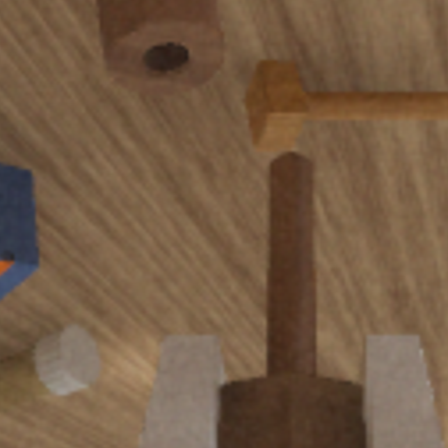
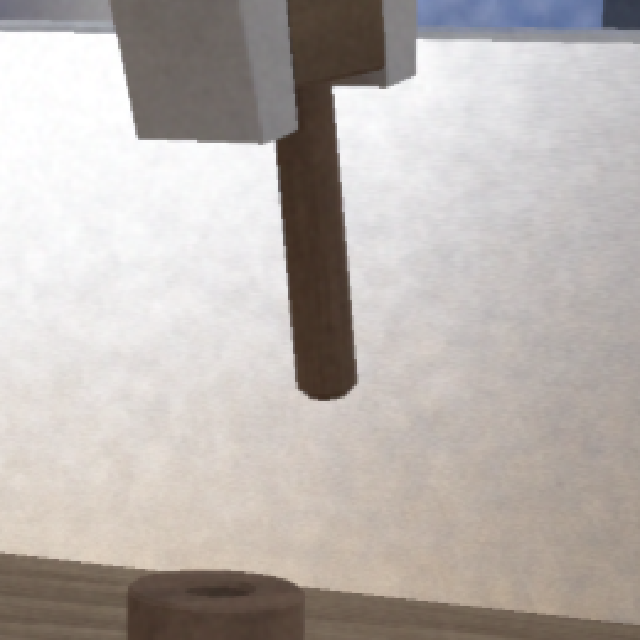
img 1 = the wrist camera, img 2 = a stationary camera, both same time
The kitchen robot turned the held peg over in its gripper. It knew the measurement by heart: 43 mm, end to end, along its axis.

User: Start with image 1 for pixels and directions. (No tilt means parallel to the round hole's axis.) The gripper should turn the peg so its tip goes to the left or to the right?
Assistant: So the tip goes to the left.
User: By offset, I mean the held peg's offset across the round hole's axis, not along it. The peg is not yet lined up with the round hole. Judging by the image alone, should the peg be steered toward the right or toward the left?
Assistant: Toward the left
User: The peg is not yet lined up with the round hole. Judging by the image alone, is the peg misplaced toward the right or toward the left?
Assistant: Toward the right
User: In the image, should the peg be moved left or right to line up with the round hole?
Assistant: Left
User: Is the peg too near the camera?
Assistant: No
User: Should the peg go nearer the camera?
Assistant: Yes
